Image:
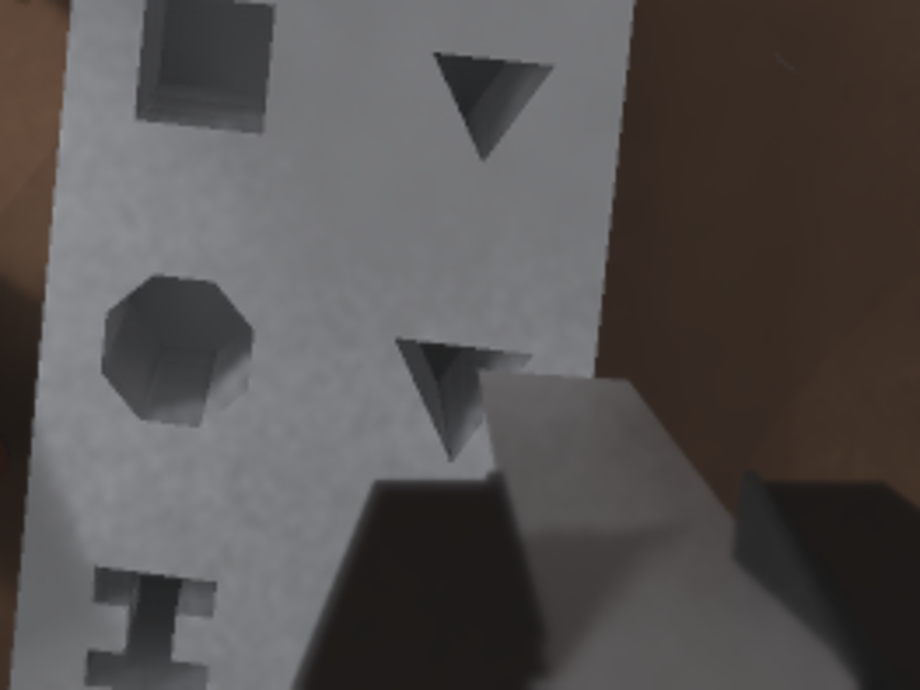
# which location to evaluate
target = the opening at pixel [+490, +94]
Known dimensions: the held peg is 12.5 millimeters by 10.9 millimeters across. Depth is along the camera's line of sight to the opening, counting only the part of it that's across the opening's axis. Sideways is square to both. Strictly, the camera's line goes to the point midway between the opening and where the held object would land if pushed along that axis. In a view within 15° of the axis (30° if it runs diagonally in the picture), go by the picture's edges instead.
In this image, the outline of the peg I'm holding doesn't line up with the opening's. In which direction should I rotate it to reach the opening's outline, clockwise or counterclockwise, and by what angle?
Clockwise, 5°.
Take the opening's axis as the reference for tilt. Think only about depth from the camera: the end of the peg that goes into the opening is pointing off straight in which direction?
Away from the camera
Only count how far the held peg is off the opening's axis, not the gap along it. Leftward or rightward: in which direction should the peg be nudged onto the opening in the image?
Rightward
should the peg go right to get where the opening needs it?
yes
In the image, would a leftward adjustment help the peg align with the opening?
No
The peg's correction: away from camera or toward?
Toward the camera.
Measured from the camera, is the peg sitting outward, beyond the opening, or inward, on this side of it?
Outward
